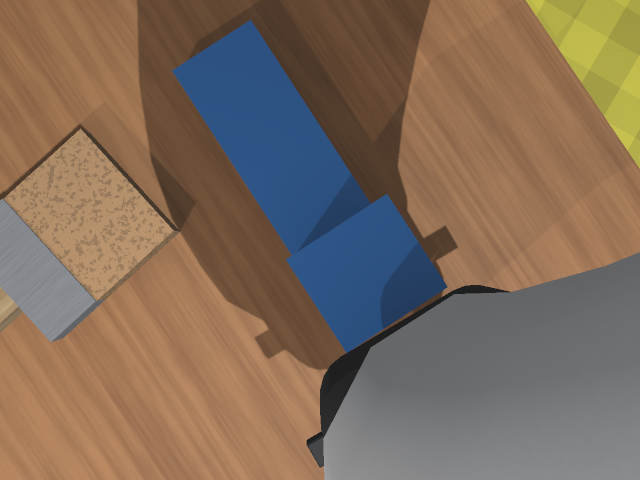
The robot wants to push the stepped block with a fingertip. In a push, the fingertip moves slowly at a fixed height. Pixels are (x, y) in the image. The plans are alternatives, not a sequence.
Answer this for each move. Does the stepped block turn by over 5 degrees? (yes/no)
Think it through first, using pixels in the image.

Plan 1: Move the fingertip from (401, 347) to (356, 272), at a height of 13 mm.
Center of mass: (329, 224)
The line of the push goes through the center of mass.
That leaves almost no lever to turn it.
Answer: no

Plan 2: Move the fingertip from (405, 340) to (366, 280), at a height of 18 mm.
Center of mass: (329, 224)
The line of the push goes through the center of mass.
That leaves almost no lever to turn it.
Answer: no

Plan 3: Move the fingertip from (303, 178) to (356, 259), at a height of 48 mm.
Center of mass: (329, 224)
The line of the push goes through the center of mass.
That leaves almost no lever to turn it.
Answer: no

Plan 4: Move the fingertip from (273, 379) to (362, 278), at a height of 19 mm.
Center of mass: (329, 224)
Looking along the push, its line passes 25 mm right of the center of mass.
Pushing on the right turns it counterclockwise.
Answer: yes
